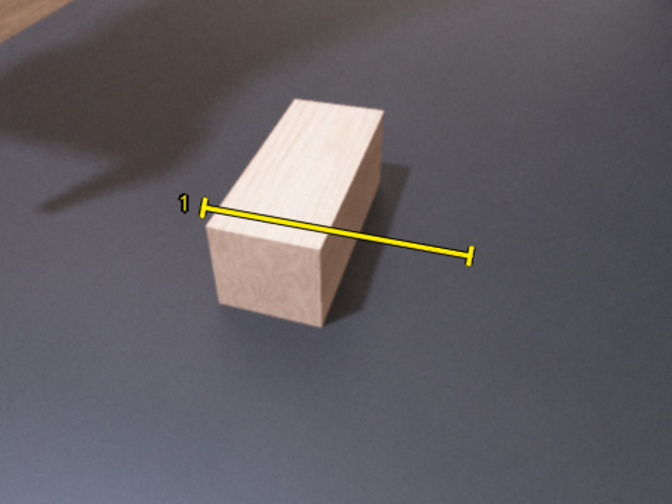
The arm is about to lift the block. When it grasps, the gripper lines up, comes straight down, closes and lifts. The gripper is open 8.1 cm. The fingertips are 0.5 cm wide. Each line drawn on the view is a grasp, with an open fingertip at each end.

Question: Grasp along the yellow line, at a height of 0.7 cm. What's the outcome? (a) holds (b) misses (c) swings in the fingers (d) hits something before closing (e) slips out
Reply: a
